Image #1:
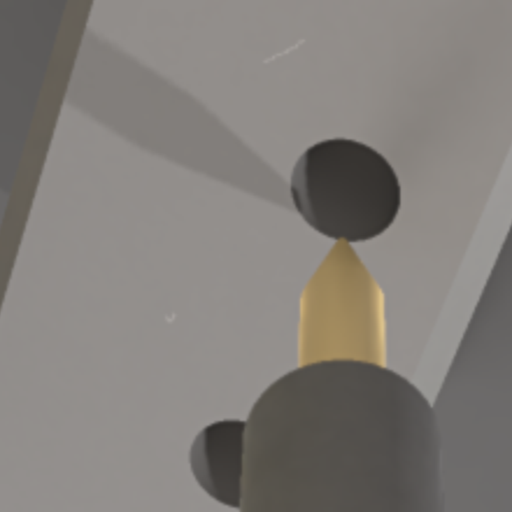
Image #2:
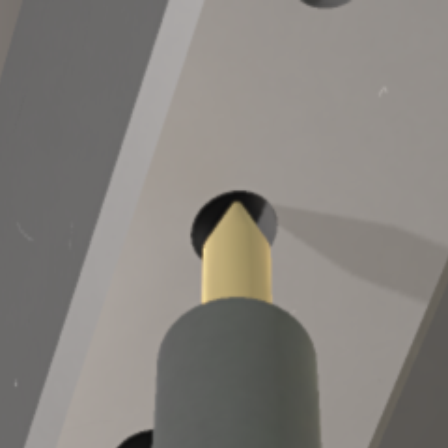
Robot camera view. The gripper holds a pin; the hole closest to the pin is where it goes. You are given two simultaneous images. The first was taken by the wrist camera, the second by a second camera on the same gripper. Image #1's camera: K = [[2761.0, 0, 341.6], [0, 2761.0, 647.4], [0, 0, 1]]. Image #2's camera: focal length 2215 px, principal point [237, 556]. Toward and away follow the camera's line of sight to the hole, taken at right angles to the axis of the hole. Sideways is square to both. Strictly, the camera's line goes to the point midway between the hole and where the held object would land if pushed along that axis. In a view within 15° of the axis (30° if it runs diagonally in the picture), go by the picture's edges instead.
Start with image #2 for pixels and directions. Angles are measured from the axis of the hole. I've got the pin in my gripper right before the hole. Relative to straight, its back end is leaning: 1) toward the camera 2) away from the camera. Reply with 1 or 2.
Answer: 1
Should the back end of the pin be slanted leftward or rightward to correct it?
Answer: It should be slanted rightward.
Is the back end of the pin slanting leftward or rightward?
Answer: It slants leftward.
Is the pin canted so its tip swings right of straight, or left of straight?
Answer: Right
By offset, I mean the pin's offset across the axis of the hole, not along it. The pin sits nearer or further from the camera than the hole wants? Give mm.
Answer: Nearer, 2.6 mm.
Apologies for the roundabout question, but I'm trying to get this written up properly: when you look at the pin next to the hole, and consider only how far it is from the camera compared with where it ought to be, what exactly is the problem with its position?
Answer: It's too close to the camera
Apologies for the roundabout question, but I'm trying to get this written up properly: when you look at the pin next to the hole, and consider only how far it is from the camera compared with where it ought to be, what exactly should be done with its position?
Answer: Move it farther from the camera
